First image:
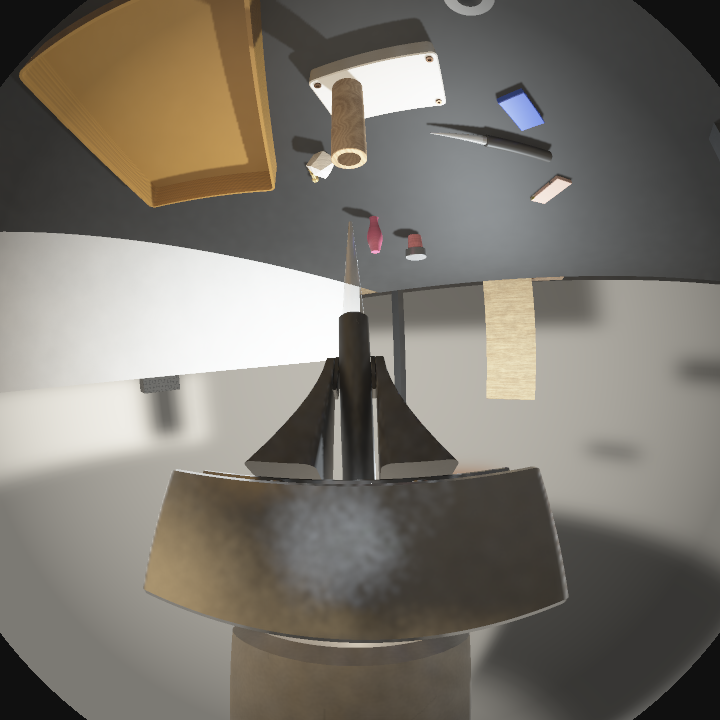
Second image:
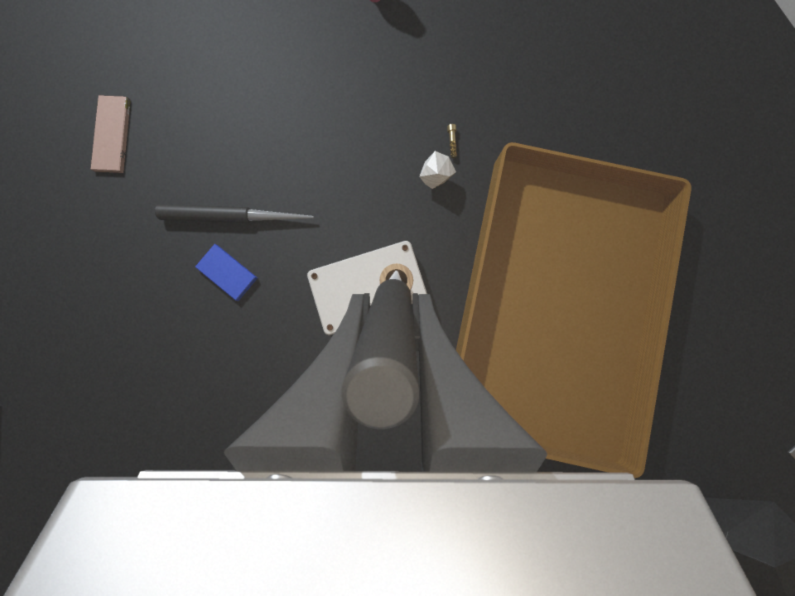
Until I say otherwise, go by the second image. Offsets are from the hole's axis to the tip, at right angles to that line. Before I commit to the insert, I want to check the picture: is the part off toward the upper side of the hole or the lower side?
It's off toward the lower side in the picture.

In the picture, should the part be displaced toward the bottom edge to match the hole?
No

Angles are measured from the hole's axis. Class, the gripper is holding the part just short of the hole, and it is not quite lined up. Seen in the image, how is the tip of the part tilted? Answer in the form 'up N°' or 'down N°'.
up 17°

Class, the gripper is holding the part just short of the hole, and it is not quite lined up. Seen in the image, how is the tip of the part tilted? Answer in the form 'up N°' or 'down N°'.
up 17°

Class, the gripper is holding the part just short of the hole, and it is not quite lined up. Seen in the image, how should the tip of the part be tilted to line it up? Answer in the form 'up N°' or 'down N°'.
down 17°
